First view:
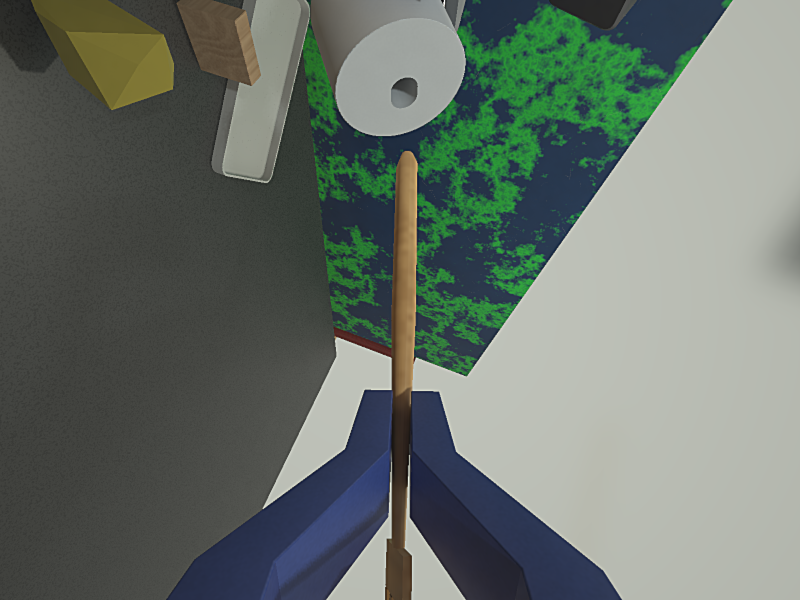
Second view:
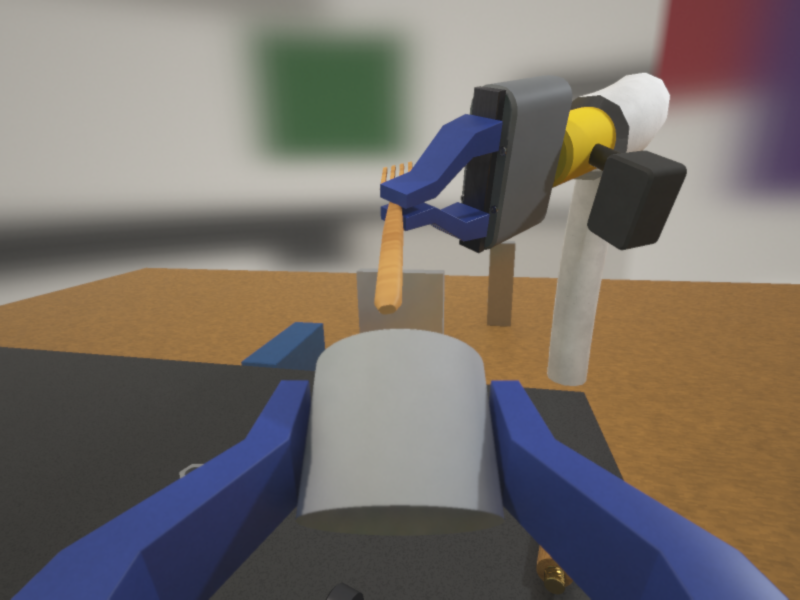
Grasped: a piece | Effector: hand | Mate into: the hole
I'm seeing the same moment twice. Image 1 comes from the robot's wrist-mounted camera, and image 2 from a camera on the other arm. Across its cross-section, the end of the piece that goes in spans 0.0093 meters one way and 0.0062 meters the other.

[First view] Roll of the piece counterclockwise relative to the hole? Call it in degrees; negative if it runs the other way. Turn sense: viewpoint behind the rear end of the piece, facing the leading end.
-13
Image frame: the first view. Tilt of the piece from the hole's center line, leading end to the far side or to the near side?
far side
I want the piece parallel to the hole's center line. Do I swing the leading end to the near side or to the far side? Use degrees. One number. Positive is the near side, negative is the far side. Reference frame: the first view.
6
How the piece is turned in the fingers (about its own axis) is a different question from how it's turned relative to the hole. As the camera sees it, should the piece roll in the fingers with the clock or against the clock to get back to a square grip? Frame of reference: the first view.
against the clock
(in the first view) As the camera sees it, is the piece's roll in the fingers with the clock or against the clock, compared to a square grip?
with the clock
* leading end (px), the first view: [406, 156]
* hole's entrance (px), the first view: [404, 93]
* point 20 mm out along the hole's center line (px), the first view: [421, 137]
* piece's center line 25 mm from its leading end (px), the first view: [405, 222]
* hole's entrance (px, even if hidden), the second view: [387, 370]
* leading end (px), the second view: [387, 309]
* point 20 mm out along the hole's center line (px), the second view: [388, 311]
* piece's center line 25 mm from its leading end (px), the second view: [390, 269]
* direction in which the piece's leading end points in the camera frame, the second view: [-0.02, 0.58, -0.81]
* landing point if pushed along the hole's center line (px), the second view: [385, 381]
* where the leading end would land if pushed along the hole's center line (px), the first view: [385, 99]
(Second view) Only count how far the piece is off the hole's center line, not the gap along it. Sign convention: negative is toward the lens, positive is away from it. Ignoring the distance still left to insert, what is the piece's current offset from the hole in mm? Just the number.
6.9
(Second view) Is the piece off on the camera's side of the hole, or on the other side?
the other side
